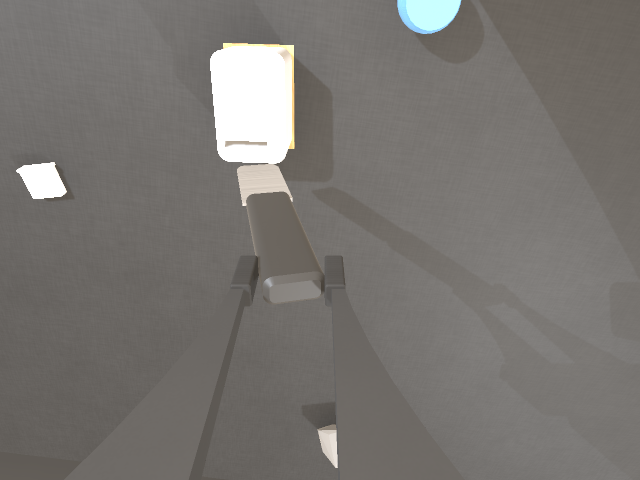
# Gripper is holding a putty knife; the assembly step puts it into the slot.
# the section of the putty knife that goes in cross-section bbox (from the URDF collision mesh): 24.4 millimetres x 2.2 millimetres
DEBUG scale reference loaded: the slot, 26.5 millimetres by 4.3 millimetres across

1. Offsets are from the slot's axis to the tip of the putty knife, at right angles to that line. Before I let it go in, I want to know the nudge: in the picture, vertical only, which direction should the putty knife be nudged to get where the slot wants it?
Up
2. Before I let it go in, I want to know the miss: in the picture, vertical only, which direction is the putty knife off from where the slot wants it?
Down
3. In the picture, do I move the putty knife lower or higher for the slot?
Move it higher in the picture.
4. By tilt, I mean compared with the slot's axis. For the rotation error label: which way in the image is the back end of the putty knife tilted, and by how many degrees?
Right, 15.1°
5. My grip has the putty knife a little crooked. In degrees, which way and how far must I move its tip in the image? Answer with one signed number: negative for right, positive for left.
-15.1°
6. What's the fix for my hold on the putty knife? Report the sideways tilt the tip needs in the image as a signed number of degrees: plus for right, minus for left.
15.1°
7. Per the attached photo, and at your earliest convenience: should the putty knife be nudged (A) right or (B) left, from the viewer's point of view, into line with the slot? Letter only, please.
B
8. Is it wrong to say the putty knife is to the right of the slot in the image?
No
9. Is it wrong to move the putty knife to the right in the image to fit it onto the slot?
Yes
